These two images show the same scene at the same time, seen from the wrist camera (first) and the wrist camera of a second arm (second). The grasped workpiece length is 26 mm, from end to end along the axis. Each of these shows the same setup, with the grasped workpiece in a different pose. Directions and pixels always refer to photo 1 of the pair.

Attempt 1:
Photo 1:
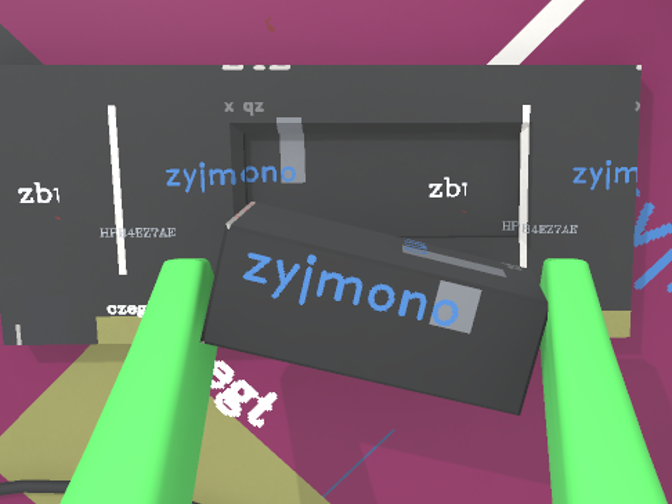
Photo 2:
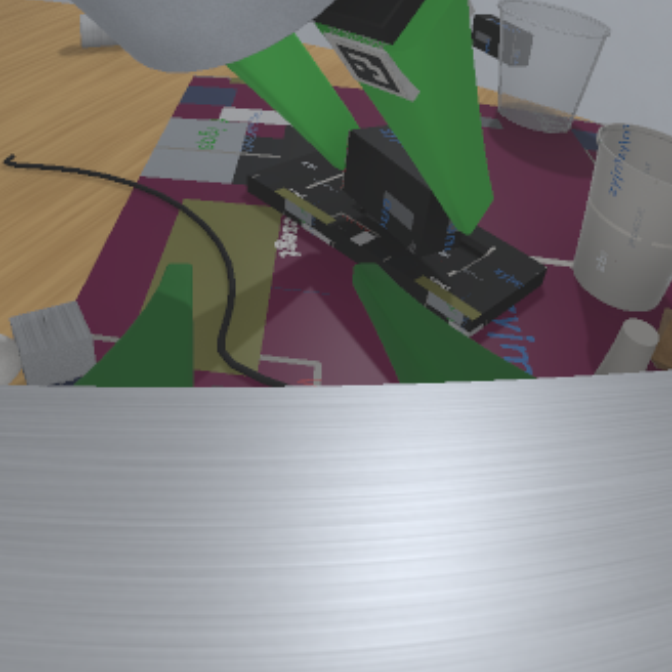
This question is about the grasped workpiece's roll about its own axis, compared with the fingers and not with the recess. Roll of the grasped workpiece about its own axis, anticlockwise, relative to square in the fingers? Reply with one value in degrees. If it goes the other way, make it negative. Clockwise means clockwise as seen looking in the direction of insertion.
-14
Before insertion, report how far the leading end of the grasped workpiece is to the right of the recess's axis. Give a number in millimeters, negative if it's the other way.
-1
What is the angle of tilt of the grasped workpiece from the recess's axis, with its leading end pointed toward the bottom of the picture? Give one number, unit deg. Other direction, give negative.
1
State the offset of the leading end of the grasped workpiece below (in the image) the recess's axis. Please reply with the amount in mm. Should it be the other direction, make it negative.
16
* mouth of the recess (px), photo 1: (383, 187)
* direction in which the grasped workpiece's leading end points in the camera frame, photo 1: [-0.04, -0.18, 0.98]

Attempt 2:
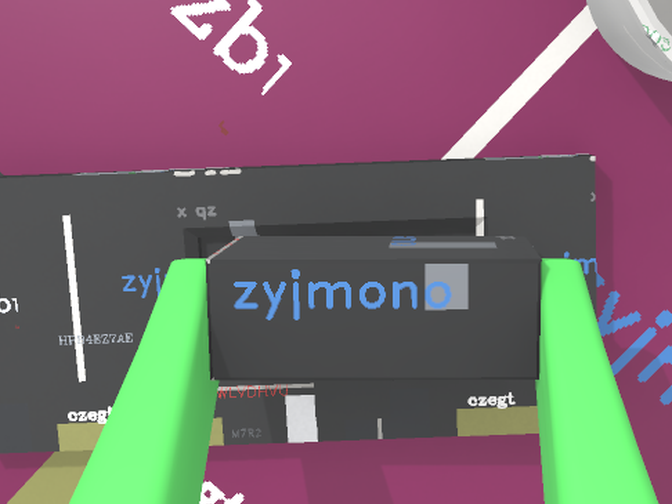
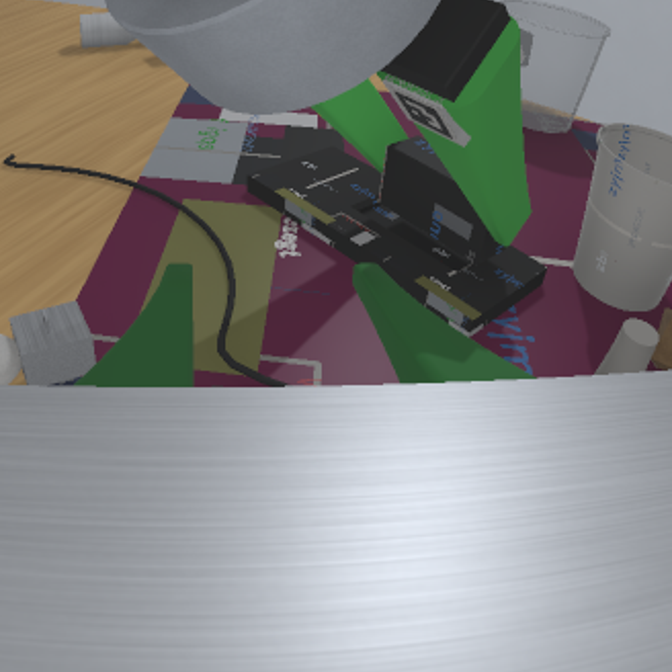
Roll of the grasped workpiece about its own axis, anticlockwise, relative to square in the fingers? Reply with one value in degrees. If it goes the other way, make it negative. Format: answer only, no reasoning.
0
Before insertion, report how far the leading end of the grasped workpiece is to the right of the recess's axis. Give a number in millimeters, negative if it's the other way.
8
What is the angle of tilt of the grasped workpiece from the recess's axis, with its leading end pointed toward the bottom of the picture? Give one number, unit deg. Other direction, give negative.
0
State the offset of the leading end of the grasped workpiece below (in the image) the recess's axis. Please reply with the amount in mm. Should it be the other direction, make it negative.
-1
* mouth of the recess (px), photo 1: (338, 287)
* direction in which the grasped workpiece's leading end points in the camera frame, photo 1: [-0.01, -0.15, 0.99]

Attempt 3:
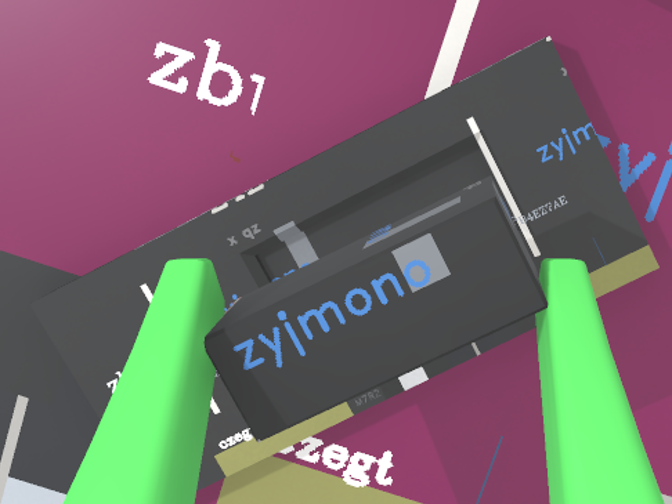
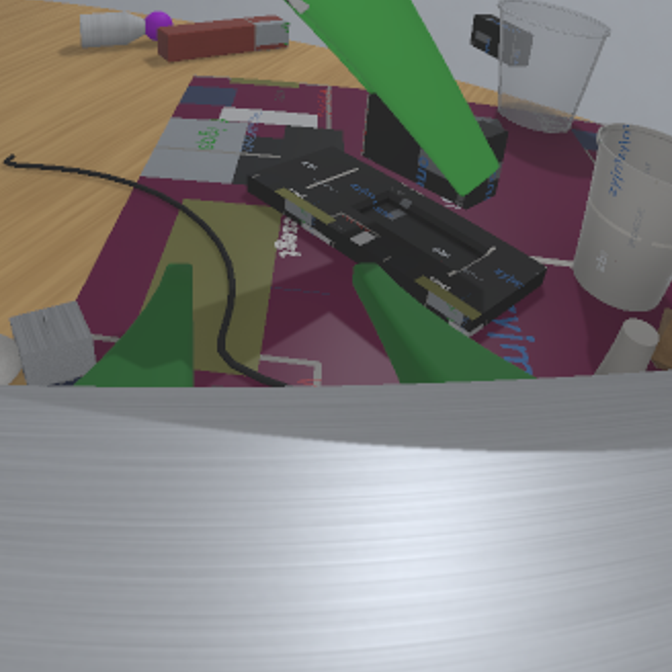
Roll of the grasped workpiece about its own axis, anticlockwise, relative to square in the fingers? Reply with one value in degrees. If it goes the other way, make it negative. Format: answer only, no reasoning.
26
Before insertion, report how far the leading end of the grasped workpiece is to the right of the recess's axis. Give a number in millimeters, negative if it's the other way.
1
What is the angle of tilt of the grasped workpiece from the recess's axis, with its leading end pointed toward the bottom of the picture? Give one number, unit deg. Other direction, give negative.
-1
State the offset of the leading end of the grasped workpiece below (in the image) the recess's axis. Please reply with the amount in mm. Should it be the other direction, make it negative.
3
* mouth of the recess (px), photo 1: (386, 244)
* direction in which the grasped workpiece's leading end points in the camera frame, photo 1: [0.03, -0.20, 0.98]
